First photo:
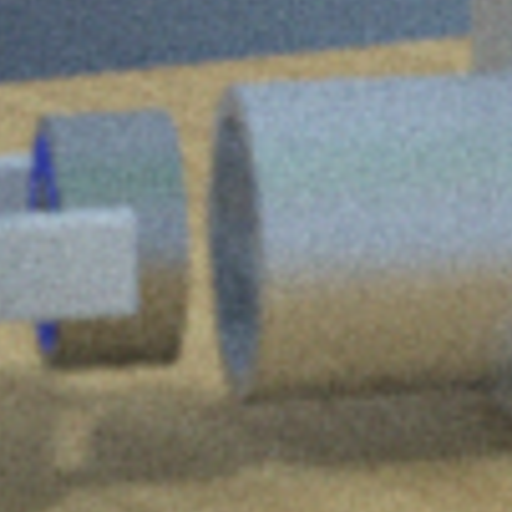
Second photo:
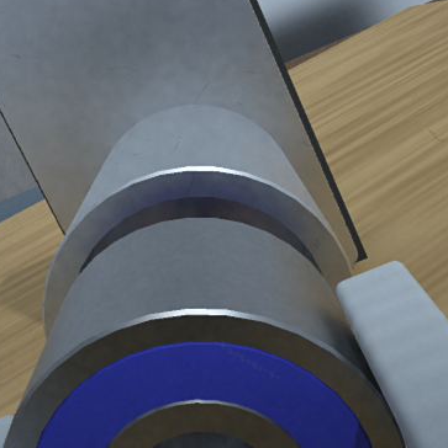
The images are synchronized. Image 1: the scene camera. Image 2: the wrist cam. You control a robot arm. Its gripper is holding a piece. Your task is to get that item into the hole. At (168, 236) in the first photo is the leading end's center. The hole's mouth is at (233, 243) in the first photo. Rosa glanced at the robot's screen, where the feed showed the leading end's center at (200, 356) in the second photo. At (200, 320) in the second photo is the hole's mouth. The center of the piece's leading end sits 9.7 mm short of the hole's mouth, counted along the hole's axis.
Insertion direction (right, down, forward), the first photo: [0.97, 0.00, 0.26]
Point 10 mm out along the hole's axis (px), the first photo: (165, 247)
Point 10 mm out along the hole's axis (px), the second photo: (201, 370)

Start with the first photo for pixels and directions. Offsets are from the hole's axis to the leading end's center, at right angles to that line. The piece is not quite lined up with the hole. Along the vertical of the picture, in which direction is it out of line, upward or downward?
Upward

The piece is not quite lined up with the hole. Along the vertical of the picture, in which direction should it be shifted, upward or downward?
Downward

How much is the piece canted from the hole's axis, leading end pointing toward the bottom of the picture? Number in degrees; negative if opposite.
0
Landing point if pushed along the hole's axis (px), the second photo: (198, 309)

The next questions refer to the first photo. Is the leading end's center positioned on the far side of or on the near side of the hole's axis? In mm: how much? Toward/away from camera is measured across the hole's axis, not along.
Near side, 0.9 mm

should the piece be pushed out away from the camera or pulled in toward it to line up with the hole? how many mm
pushed out away from the camera, 0.9 mm
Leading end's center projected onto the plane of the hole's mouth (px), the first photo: (233, 233)
